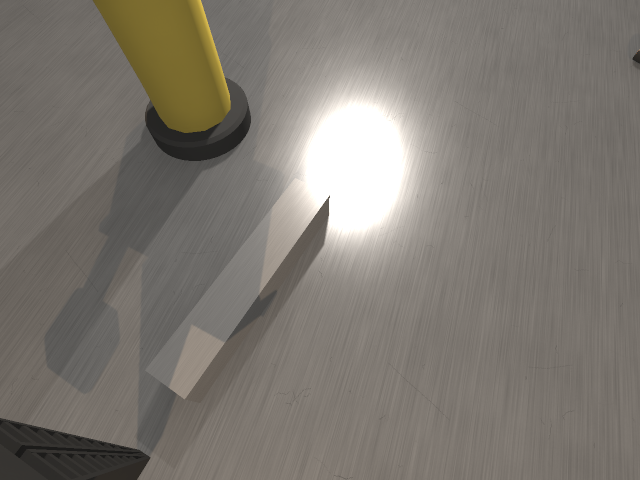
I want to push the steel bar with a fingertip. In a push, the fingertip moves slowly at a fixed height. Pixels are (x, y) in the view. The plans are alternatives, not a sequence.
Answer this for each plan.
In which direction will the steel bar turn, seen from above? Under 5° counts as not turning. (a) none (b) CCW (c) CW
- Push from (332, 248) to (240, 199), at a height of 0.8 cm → b
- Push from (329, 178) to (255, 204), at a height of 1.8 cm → b
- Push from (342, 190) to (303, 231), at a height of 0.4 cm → a
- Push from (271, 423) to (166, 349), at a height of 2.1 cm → c
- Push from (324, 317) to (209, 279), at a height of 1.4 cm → c
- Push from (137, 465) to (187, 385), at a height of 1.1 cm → a
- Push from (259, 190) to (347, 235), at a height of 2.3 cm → c
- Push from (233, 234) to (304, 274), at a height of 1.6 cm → c
